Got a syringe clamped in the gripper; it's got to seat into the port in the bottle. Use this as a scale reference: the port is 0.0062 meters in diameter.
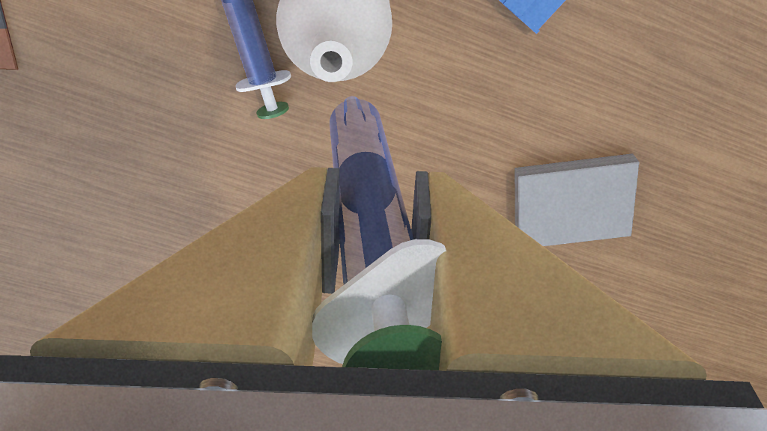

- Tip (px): (351, 104)
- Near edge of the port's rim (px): (331, 51)

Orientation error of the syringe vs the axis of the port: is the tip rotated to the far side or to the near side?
Far side
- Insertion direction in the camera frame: [-0.04, -0.54, 0.84]
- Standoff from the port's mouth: 13 mm
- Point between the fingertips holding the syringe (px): (376, 209)

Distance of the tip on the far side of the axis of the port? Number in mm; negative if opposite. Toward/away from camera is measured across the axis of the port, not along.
7
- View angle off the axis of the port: 19 degrees
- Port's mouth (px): (331, 61)
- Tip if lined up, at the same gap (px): (329, 78)
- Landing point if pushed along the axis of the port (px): (352, 86)
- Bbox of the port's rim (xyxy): [320, 51, 342, 72]
